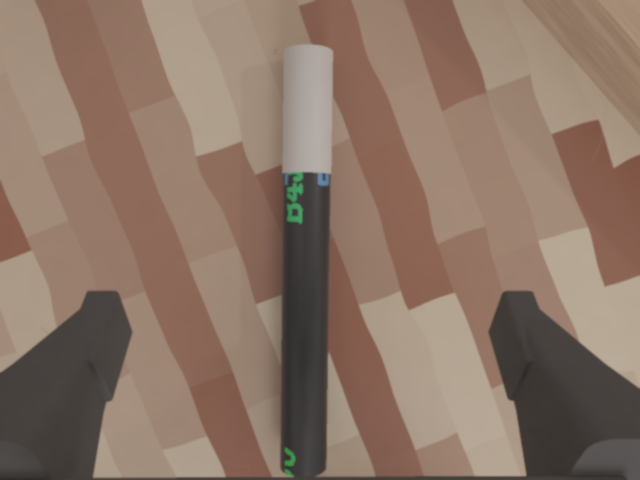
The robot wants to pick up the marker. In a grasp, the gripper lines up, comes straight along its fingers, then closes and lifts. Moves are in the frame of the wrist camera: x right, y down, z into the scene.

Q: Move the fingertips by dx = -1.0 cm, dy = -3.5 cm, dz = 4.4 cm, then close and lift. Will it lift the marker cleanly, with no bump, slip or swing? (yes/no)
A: yes

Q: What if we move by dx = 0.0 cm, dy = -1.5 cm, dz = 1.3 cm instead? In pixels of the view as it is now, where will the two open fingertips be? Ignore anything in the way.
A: (143, 250) and (479, 251)

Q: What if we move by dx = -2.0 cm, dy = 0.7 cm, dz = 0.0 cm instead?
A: (45, 338) and (414, 338)

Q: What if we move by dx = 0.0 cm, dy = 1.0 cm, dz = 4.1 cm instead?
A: (169, 325) and (453, 325)
